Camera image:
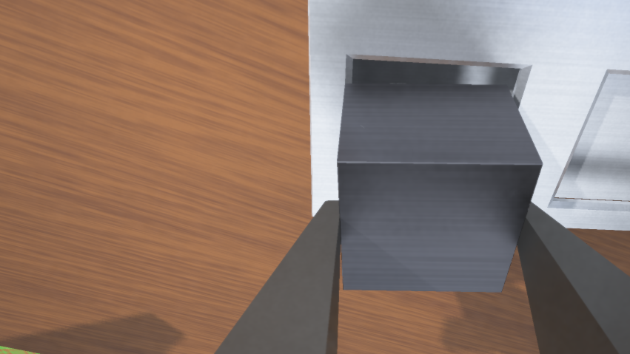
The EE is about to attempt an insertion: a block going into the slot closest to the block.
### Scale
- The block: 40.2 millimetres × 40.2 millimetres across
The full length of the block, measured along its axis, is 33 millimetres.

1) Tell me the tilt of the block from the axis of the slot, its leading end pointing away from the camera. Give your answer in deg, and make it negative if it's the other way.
0
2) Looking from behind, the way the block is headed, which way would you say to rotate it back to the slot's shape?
Clockwise.
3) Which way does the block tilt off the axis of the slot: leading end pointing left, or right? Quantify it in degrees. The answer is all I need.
Right, 1 deg
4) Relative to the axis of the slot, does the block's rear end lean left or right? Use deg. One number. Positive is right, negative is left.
-1
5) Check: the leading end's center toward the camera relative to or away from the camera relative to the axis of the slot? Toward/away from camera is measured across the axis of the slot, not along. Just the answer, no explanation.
Away
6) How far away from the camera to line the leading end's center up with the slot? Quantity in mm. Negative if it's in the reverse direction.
-2
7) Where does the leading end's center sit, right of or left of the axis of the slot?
Left
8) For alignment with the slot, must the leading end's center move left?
No
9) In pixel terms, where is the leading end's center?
(419,150)
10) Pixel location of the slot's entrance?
(426,139)
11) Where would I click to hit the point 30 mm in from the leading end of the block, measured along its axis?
(428,225)
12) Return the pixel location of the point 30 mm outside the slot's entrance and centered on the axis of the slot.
(439,210)
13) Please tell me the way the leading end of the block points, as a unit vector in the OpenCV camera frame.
[0.02, -0.67, 0.75]
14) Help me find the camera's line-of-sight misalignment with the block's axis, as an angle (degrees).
35 deg
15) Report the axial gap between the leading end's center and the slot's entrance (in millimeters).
2 mm
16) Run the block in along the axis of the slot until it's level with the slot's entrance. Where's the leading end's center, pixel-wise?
(418,146)
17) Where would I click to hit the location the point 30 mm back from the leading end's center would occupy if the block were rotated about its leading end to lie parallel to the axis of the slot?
(431,224)
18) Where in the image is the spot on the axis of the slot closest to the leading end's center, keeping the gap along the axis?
(426,142)
